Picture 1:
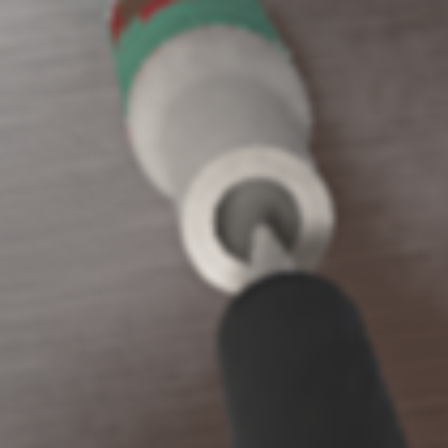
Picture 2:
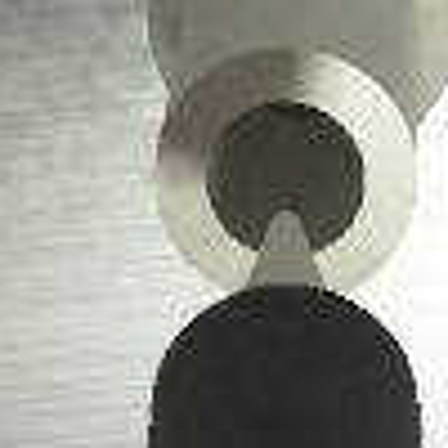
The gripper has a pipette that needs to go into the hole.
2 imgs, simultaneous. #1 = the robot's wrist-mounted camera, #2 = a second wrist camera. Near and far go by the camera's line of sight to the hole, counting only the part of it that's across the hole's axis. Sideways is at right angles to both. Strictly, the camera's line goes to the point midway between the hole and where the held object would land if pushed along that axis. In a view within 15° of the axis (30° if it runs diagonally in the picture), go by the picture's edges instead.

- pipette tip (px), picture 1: [262, 234]
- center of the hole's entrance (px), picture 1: [257, 221]
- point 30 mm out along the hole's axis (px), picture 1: [295, 323]
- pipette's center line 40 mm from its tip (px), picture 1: [302, 387]
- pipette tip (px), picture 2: [285, 225]
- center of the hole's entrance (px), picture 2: [285, 180]
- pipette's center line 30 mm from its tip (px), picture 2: [285, 408]
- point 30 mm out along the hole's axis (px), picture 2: [265, 352]
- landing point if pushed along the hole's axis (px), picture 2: [289, 192]
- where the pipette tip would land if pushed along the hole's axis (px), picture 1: [255, 214]

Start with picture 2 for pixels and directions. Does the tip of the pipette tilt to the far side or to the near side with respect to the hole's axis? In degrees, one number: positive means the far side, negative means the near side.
0

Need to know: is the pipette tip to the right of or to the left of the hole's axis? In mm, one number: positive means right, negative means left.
0.3

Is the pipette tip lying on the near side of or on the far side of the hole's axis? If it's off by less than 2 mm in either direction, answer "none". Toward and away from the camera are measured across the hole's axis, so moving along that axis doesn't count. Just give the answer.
none

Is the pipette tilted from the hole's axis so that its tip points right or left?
left
